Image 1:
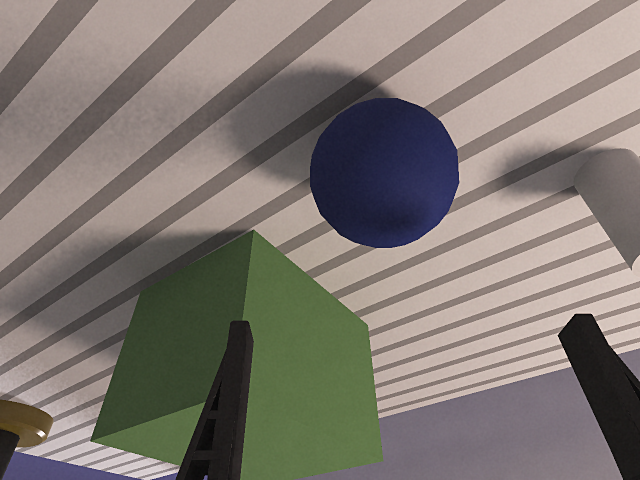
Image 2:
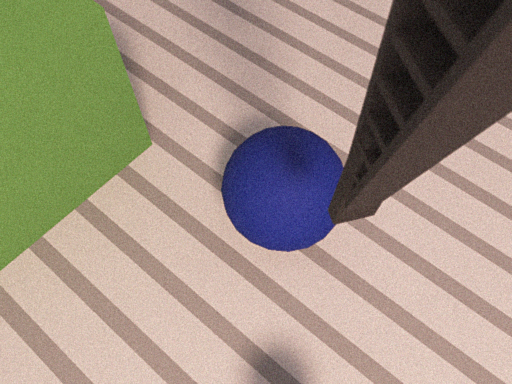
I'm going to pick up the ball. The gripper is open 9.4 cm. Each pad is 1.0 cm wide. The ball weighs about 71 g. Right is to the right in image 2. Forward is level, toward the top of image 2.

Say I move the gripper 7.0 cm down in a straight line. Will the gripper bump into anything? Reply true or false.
false
